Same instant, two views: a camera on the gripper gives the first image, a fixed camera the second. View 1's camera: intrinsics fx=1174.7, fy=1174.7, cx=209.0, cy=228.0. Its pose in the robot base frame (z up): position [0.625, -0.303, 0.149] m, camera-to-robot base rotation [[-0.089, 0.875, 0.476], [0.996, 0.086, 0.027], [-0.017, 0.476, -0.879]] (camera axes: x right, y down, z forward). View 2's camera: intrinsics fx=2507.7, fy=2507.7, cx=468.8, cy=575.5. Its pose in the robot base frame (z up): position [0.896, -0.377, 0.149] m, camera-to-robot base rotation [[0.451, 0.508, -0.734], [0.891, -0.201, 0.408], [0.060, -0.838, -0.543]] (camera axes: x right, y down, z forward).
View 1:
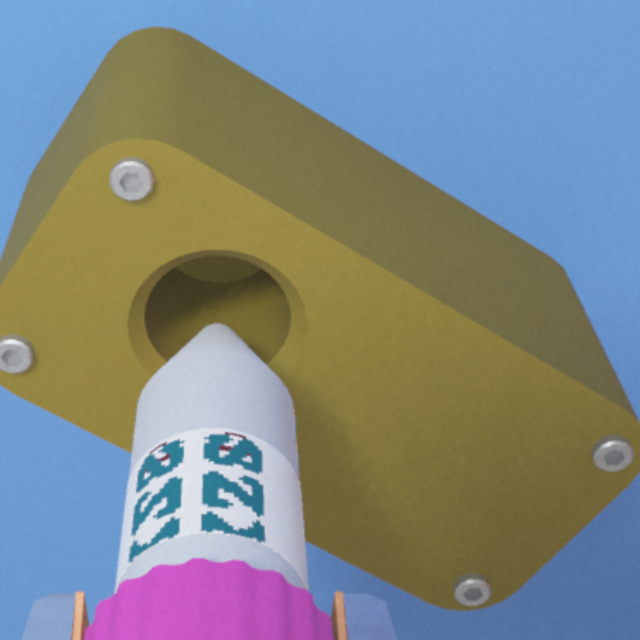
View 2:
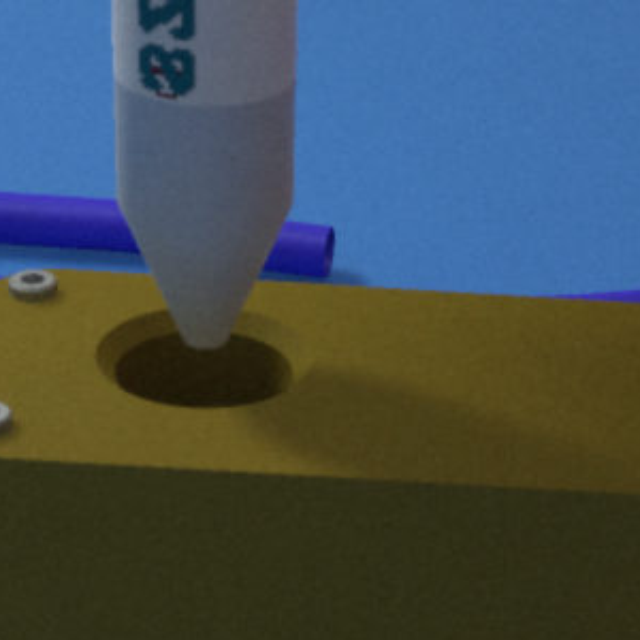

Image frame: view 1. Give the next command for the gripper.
It's lined up and straight, so push it straight in.
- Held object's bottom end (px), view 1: (217, 338)
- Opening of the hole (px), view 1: (217, 327)
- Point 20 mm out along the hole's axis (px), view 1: (215, 438)
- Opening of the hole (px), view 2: (204, 355)
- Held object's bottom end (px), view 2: (205, 339)
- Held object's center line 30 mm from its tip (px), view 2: (205, 35)
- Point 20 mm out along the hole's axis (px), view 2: (204, 160)
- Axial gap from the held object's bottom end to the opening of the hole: 1.9 mm
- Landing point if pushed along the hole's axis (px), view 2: (205, 356)
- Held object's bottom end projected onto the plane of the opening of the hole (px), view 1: (217, 329)
